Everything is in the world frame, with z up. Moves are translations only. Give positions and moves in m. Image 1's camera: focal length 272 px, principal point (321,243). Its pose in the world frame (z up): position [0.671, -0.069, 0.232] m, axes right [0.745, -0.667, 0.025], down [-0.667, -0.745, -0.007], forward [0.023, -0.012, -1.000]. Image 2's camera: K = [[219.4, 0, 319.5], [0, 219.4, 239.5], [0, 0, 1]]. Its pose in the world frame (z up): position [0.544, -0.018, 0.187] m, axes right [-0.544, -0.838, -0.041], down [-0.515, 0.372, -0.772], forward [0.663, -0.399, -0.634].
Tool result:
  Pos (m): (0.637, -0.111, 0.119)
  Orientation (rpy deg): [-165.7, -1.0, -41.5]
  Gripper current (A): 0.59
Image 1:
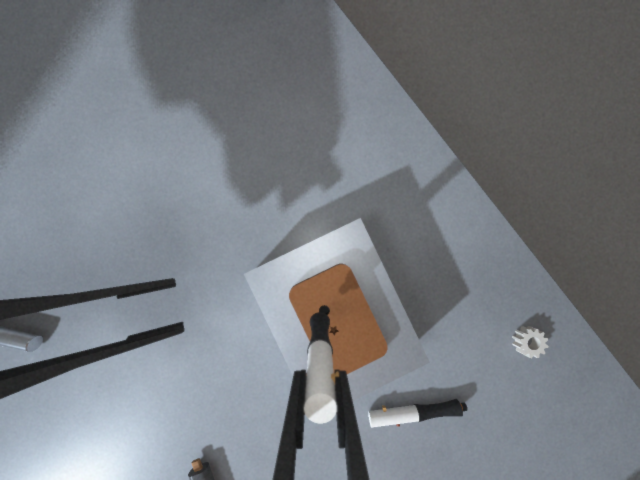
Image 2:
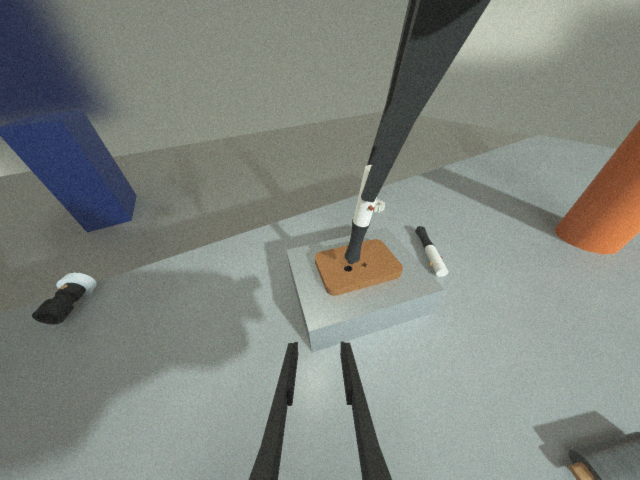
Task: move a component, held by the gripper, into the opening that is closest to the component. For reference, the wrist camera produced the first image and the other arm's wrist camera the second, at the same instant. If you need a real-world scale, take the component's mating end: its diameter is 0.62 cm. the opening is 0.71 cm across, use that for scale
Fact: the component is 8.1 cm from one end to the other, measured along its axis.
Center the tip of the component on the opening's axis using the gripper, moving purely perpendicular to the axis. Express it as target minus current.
(0.004, -0.001, 0.000)
